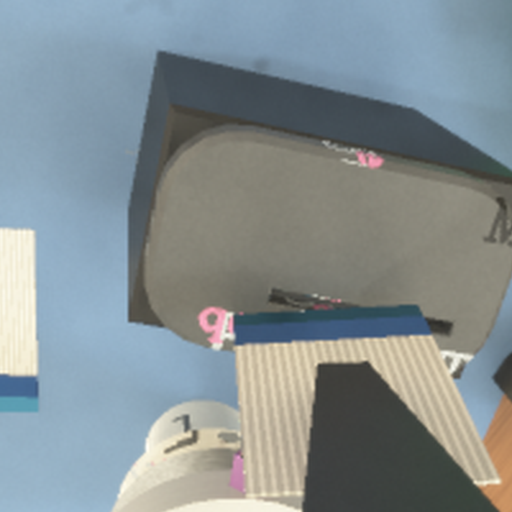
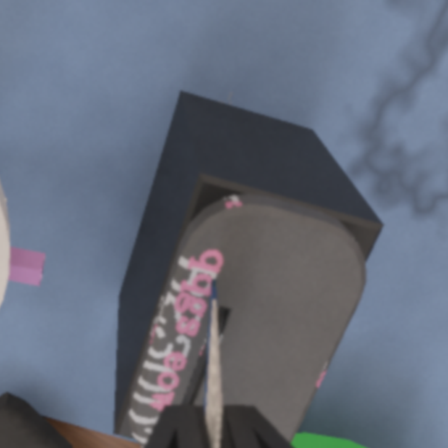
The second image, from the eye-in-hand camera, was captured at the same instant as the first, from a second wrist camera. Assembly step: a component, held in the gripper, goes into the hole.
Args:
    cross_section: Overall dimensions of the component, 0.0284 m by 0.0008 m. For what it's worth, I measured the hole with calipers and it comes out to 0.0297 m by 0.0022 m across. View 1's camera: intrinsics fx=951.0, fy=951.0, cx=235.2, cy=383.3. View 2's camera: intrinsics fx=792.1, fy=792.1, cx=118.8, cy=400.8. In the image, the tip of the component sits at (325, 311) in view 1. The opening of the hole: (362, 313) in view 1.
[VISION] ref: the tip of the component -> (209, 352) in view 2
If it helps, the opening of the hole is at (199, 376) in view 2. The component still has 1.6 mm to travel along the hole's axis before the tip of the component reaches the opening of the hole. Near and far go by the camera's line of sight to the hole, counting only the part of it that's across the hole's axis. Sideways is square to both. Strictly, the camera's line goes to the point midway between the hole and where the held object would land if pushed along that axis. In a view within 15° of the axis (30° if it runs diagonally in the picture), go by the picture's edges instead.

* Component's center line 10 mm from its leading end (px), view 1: (333, 341)
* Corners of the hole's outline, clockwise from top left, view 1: (272, 289), (453, 323), (449, 335), (268, 303)
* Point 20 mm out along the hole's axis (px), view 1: (394, 366)
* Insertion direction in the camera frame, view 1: [-0.10, -0.43, 0.90]
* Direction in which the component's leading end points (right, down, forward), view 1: [-0.03, -0.50, 0.87]
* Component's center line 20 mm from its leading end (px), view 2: (210, 404)
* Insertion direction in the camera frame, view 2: [0.02, -0.54, 0.84]
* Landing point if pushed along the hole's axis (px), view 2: (208, 347)
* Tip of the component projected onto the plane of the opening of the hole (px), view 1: (323, 307)
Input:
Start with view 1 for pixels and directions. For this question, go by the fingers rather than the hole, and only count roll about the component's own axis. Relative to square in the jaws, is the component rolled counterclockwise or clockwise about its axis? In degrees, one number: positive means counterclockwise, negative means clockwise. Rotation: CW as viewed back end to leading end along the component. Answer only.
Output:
0
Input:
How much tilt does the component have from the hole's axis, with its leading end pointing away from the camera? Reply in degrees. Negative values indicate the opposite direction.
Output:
-2
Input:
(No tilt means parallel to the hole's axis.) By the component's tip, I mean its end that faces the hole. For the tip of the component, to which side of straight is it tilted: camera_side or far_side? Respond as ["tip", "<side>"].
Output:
["tip", "camera_side"]
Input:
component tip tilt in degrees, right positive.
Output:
5
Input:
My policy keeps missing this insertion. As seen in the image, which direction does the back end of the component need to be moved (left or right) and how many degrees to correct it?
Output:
Right, 5 degrees
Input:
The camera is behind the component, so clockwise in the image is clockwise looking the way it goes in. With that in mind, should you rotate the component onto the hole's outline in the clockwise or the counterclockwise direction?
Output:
Rotate it in the clockwise direction.
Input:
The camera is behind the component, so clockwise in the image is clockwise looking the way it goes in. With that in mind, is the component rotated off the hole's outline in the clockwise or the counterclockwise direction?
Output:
It's rotated off in the counterclockwise direction.
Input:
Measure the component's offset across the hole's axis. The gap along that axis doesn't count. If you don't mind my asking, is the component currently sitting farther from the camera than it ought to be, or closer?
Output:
closer
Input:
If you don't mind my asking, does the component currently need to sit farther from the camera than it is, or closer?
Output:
farther
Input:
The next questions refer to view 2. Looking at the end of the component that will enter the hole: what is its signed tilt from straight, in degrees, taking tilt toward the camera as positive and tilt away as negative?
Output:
-5°
